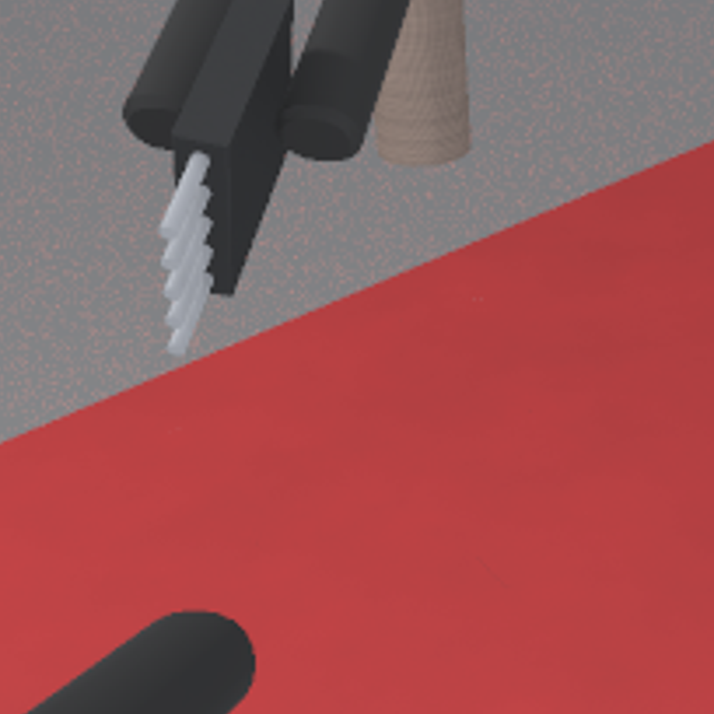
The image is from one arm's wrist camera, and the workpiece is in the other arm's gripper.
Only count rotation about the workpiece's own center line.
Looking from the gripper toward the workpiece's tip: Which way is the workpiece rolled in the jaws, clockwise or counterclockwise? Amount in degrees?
counterclockwise, 11 degrees
